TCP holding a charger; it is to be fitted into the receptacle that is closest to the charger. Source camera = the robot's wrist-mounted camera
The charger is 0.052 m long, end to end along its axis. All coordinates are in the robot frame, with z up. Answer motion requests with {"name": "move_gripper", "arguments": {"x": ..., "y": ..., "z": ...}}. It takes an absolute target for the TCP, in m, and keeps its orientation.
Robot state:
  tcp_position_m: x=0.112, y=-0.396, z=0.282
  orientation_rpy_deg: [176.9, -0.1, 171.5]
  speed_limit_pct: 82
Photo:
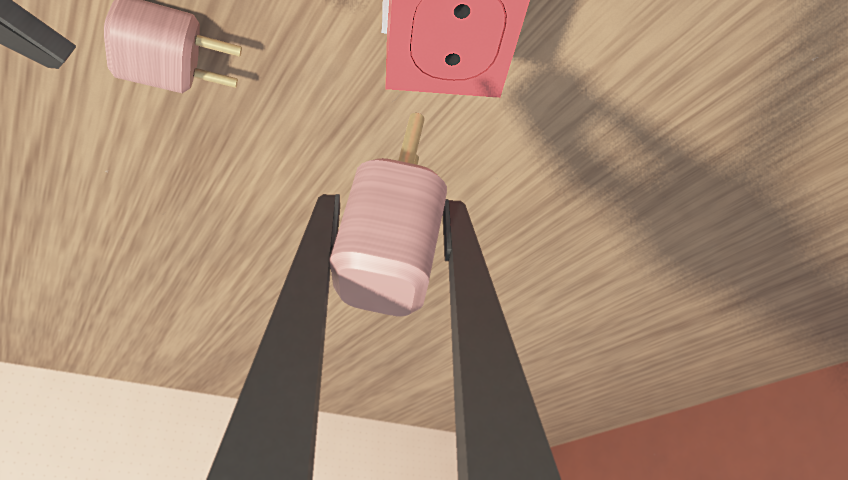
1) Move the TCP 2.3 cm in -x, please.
{"name": "move_gripper", "arguments": {"x": 0.089, "y": -0.396, "z": 0.282}}
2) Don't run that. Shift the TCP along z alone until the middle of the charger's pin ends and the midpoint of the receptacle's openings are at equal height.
{"name": "move_gripper", "arguments": {"x": 0.112, "y": -0.396, "z": 0.243}}
